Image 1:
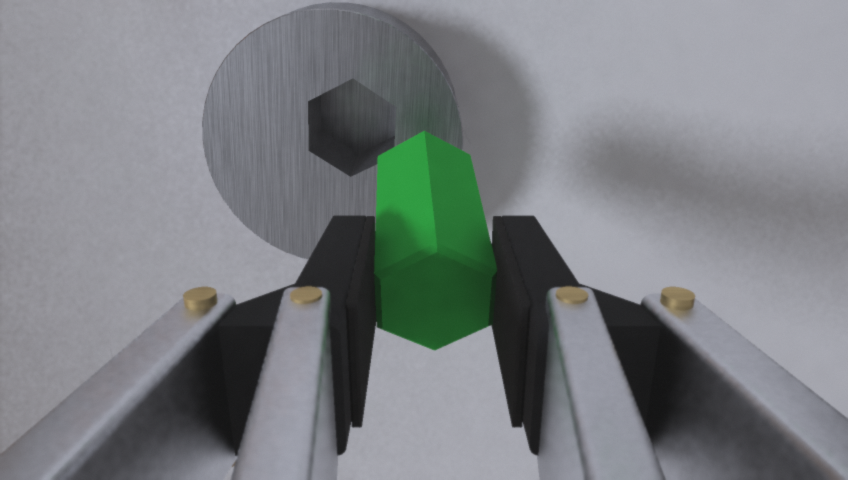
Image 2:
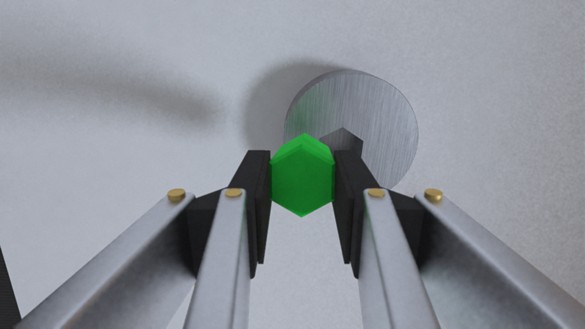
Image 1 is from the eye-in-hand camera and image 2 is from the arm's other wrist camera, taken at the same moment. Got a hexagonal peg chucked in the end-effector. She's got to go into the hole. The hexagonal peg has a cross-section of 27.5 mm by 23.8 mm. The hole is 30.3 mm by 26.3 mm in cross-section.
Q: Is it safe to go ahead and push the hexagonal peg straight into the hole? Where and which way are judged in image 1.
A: No. Swing the hexagonal peg's tail end 3 degrees left and 10 degrees toward the top of the picture, pivoting on its tip. Twist it 4 degrees clockwise, as seen from its tail end. Move the hexagonal peg 0.0218 m left and 0.0054 m toward the top of the picture. Then guide it straight in.

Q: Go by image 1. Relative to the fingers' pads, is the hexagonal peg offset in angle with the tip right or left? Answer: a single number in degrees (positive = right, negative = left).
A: -2
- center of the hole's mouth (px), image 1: (351, 129)
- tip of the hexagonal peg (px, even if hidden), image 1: (423, 176)
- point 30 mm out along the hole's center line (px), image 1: (340, 157)
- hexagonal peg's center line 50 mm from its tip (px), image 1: (435, 295)
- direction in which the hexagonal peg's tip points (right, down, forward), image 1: [-0.04, -0.56, 0.83]
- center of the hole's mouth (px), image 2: (339, 152)
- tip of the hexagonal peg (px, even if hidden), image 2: (304, 159)
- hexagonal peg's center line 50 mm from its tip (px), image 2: (301, 180)
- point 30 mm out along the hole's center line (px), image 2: (347, 169)
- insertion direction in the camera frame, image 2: [0.00, -0.34, 0.94]
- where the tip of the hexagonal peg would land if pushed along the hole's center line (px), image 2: (303, 143)
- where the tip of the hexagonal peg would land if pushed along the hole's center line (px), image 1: (423, 146)
